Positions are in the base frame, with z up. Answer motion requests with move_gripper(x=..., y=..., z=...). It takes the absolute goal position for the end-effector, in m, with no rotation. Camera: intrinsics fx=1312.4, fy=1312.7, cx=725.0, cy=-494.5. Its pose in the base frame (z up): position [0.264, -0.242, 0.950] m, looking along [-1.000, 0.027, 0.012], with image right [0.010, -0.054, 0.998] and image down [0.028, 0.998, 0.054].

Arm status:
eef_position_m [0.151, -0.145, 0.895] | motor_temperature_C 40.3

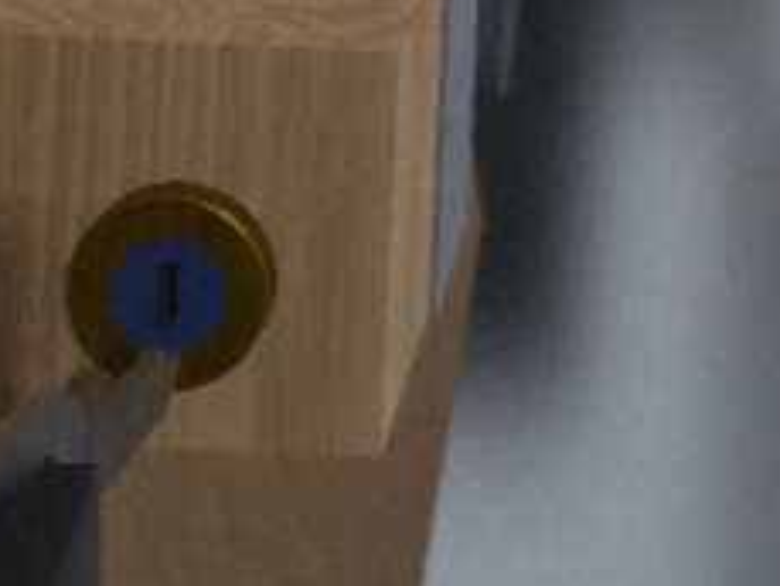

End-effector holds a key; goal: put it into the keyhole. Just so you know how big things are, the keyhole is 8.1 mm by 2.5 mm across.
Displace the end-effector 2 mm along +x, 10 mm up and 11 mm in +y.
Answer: move_gripper(x=0.153, y=-0.134, z=0.905)
